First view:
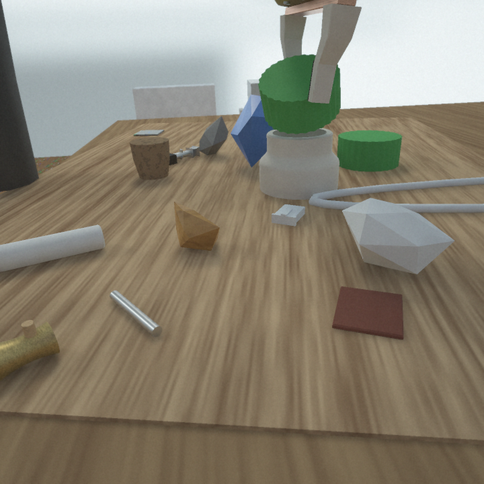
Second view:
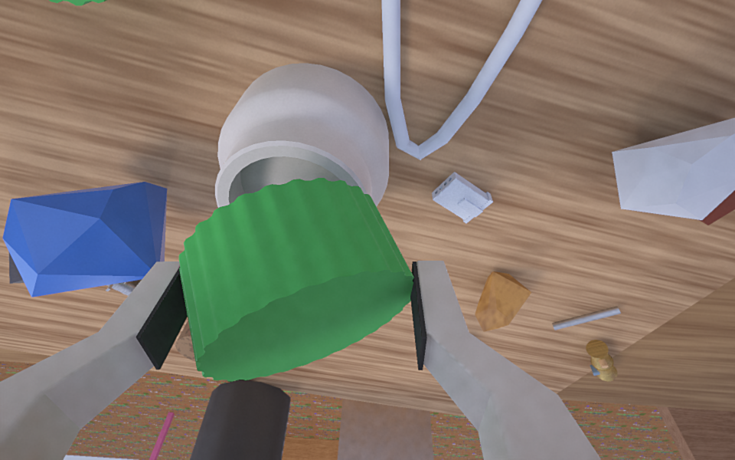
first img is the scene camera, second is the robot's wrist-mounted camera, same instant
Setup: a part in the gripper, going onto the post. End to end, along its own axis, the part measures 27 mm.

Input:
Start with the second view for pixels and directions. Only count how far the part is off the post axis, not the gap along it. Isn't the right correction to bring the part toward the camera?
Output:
No
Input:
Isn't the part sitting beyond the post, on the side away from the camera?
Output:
No
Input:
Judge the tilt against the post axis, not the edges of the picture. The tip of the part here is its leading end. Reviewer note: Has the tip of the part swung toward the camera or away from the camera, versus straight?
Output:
The tip has swung 6° toward the camera.
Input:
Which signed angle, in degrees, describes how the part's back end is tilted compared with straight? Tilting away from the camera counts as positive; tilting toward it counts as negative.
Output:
+6°
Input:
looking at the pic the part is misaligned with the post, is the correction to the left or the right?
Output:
to the left
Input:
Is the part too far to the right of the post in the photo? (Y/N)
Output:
Y
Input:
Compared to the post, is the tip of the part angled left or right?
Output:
Left.
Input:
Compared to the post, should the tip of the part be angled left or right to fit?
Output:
Right.
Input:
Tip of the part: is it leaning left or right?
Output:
Left.
